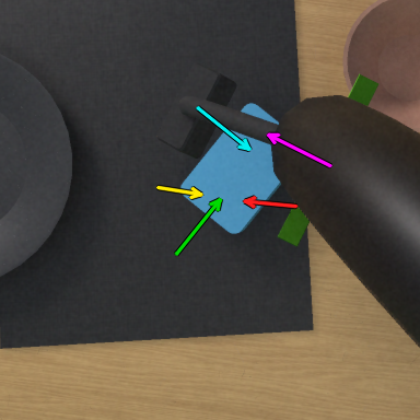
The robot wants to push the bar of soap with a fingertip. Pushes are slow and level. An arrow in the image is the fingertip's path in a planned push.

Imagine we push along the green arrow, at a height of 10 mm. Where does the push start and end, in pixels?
From (176, 253) to (219, 200)

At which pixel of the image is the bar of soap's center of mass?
(244, 168)

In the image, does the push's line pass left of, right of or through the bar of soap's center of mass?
Through it

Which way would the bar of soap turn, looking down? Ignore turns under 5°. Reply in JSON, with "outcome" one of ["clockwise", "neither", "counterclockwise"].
{"outcome": "neither"}
